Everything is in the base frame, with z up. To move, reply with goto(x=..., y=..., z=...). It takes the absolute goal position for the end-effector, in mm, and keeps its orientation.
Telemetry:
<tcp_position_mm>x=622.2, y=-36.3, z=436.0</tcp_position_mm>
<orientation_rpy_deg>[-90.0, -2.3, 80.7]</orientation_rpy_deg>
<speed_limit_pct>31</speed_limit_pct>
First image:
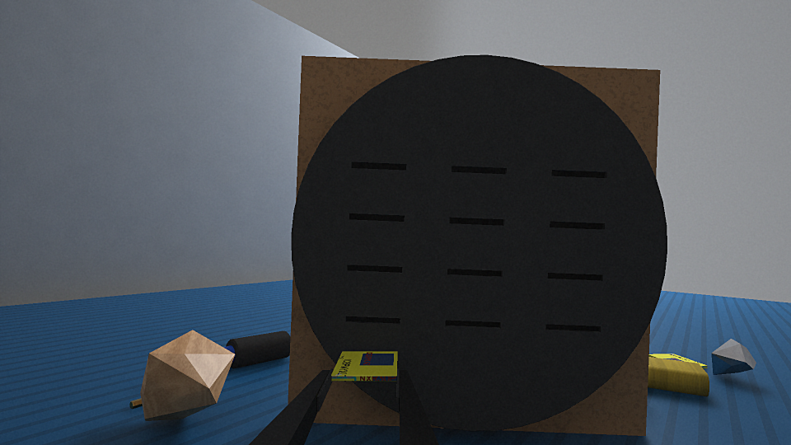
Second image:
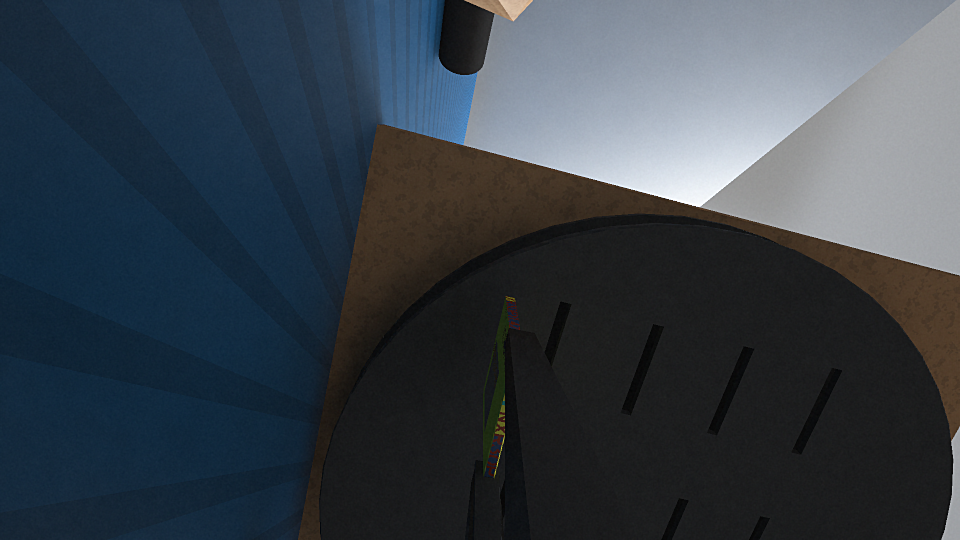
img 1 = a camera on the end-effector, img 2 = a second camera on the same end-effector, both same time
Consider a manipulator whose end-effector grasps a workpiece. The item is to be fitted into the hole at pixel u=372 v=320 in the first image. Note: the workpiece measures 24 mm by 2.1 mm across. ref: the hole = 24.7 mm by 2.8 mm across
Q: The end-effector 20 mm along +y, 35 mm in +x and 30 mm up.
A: goto(x=657.2, y=-16.3, z=466.0)
